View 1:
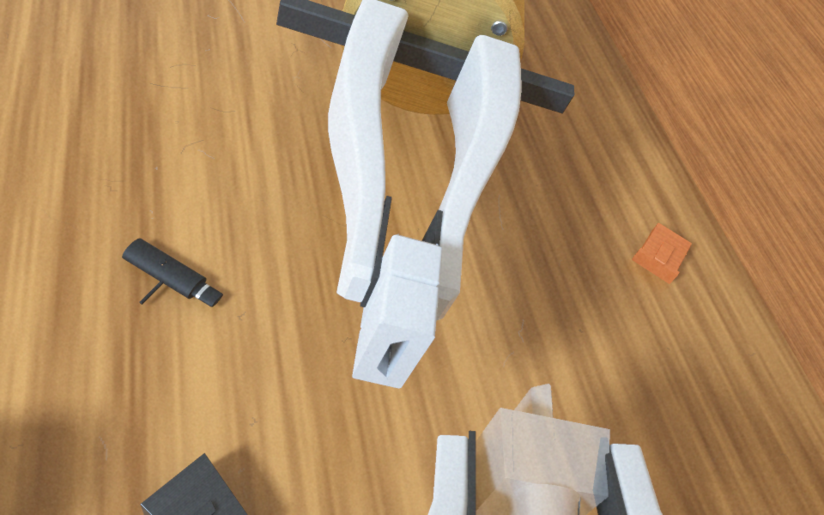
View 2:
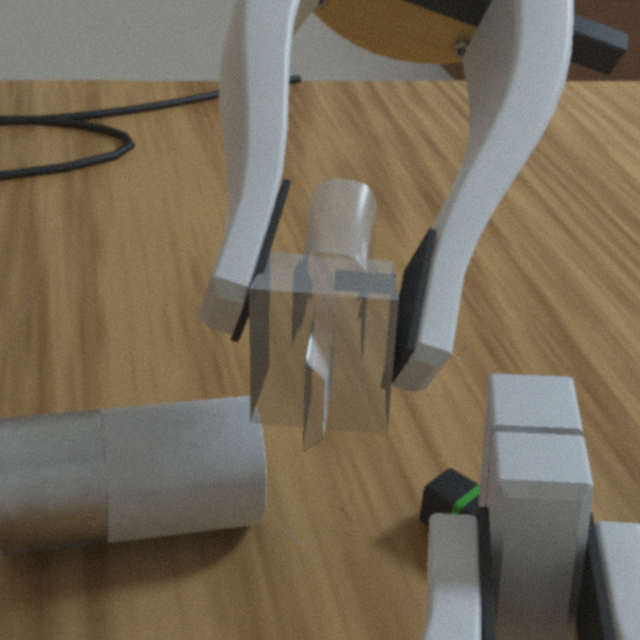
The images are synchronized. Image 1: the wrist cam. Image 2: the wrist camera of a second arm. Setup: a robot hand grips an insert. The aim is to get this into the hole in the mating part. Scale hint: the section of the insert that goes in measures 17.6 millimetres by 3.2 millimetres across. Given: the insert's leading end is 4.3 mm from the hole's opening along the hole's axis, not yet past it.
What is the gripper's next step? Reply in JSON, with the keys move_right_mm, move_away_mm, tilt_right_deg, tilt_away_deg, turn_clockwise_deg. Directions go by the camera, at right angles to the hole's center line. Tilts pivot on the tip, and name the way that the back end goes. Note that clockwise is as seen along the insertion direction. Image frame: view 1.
{"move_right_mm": -29.9, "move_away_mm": -6.9, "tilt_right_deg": -2, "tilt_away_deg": 4, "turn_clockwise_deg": 3}
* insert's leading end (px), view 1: (528, 401)
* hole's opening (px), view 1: (391, 358)
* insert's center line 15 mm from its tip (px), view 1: (530, 467)
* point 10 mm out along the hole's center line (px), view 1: (385, 400)
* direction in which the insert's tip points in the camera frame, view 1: [0.07, -0.74, 0.66]
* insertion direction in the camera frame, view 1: [0.10, -0.79, 0.60]
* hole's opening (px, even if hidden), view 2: (523, 452)
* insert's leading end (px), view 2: (313, 409)
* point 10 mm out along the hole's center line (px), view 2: (519, 411)
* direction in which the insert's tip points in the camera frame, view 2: [-0.06, 0.52, -0.85]
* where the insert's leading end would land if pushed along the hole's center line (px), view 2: (310, 426)
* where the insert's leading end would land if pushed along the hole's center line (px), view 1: (528, 383)

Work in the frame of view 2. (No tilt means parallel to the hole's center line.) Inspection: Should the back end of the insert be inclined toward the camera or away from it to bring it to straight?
The back end should be inclined 5° away from the camera.

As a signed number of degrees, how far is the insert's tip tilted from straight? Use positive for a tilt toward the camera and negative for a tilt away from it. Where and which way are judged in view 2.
-5°
